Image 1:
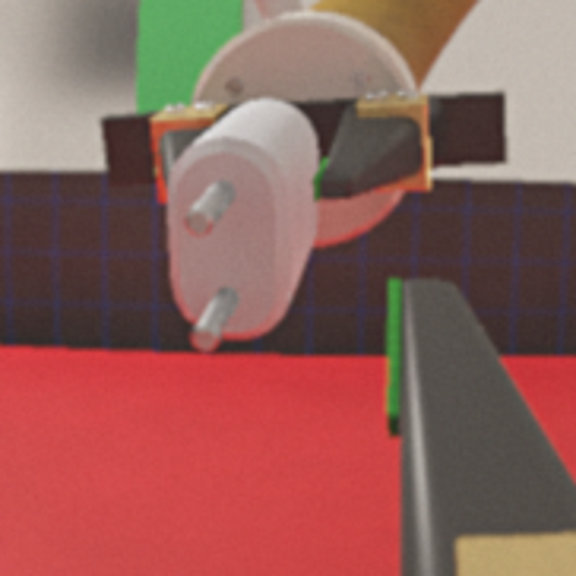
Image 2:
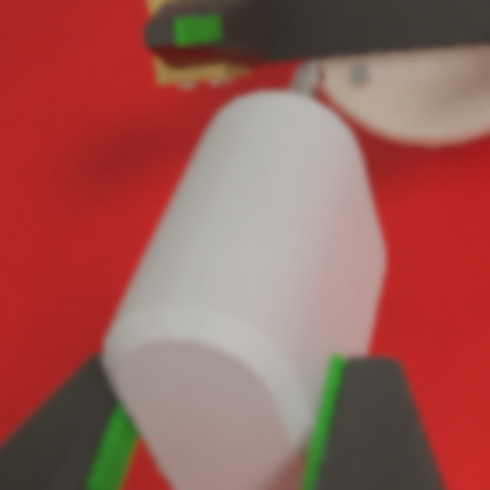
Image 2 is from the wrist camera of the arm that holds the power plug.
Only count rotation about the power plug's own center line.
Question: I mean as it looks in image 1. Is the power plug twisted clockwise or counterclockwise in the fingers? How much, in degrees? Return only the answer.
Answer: clockwise, 5 degrees
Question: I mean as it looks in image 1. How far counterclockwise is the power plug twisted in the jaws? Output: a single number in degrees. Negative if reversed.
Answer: -5
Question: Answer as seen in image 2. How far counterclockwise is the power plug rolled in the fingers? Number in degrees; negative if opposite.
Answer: 5
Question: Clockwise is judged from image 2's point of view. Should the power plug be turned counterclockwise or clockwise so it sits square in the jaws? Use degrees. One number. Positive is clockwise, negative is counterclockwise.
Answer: 5
